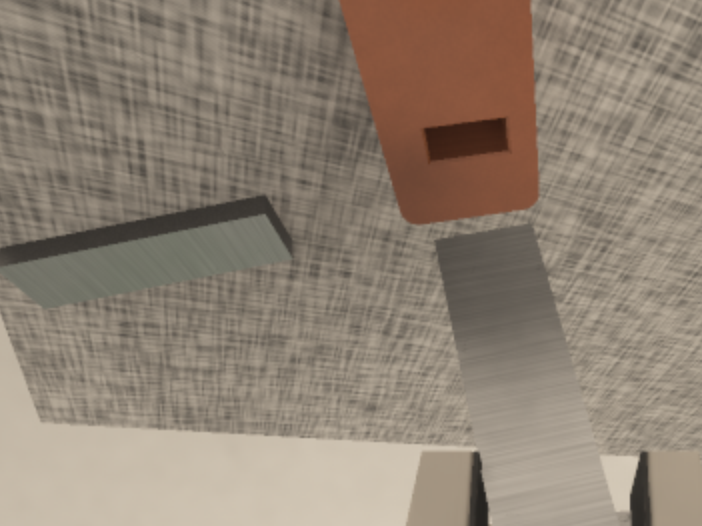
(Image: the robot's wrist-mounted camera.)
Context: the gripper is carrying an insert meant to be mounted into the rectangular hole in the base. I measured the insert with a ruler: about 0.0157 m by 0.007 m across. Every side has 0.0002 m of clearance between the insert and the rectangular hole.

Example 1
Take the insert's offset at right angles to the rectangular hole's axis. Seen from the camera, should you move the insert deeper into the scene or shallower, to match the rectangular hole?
Deeper
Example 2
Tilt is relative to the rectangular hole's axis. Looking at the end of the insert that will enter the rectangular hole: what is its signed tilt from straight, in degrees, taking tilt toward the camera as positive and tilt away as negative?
2°
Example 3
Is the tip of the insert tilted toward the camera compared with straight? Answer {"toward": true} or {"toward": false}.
{"toward": true}
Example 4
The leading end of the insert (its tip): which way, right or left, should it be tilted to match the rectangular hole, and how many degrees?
Right, 2°
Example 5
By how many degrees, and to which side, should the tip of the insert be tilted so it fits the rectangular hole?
2° to the right
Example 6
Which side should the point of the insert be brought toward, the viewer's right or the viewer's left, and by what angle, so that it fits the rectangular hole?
The viewer's right, 2°
